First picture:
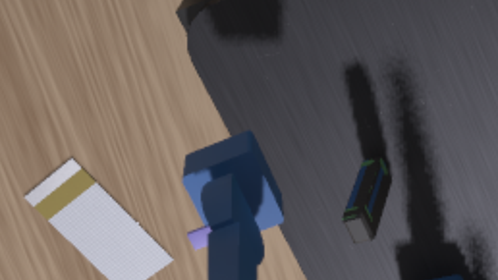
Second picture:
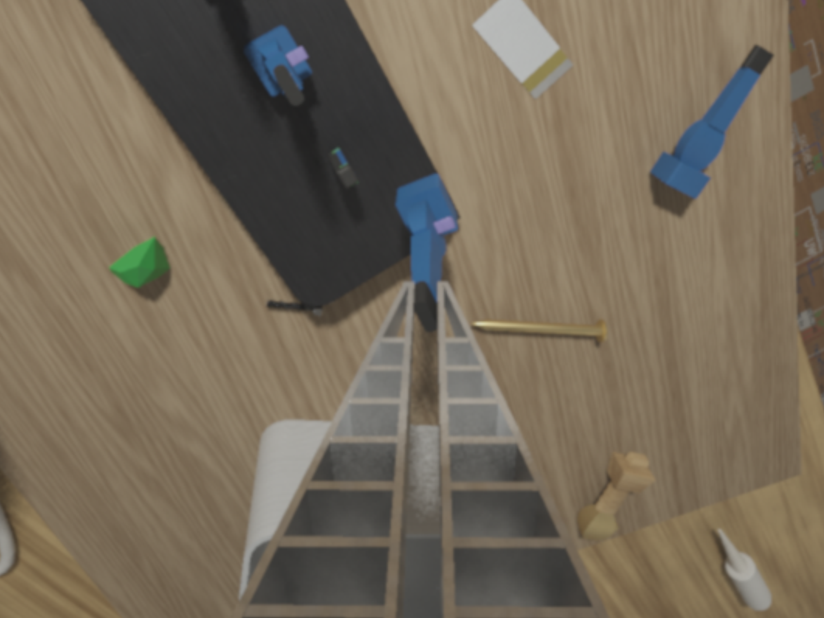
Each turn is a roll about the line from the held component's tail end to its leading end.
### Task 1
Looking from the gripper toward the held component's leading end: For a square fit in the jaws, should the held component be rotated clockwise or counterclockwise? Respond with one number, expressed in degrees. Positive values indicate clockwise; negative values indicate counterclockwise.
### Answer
23
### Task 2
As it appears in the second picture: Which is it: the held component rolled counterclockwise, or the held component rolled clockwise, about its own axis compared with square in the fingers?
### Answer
Counterclockwise
